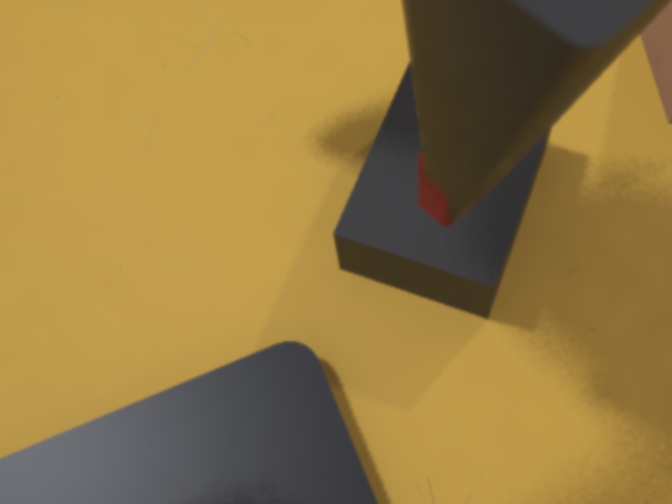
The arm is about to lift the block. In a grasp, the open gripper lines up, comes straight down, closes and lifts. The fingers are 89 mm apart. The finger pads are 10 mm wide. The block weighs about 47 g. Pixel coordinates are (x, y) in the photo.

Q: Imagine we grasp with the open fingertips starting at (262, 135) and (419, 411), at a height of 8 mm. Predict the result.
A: It slips out as the fingers close.
